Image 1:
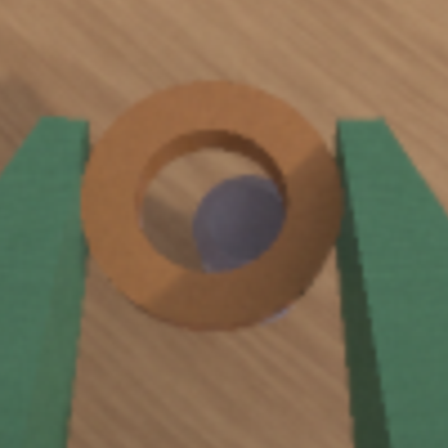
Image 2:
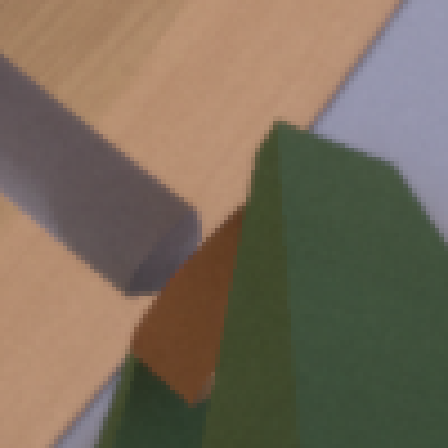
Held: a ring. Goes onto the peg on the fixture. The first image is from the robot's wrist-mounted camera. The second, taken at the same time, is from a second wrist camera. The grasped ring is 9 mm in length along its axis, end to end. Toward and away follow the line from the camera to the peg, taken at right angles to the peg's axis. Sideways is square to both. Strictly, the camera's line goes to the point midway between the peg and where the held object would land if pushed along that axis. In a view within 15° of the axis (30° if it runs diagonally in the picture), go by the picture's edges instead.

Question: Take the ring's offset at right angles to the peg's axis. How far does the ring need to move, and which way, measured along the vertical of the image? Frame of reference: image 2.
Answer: 2.8 mm toward the bottom

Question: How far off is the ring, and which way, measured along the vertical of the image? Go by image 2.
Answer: 2.8 mm toward the top

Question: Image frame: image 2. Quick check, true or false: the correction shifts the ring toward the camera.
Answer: False

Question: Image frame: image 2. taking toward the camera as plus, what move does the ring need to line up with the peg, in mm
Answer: -2.5 mm

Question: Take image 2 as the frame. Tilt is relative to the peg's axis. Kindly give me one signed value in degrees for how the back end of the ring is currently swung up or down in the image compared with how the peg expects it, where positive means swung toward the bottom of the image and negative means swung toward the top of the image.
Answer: +4°

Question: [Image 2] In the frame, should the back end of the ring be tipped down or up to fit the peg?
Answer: up
